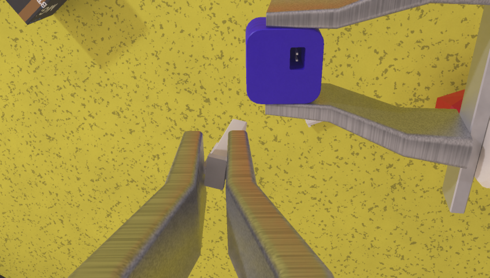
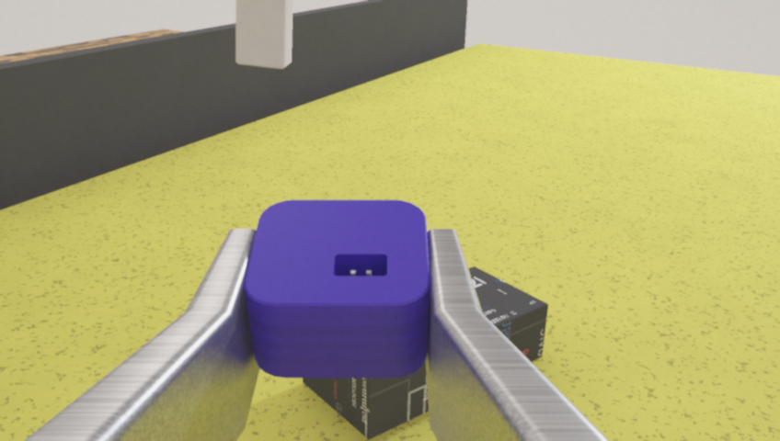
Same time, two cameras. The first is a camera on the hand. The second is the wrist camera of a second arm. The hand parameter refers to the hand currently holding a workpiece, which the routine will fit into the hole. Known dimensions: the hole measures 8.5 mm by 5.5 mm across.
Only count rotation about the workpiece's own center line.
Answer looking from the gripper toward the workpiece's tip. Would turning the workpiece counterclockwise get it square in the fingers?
Yes

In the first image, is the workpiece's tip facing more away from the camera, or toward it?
Away

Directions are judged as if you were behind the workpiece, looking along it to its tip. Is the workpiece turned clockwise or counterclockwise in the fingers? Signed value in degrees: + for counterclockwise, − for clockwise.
-9

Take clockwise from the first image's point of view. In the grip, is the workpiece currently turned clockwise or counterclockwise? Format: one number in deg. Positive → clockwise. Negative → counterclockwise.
9

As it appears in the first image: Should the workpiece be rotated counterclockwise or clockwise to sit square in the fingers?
Counterclockwise
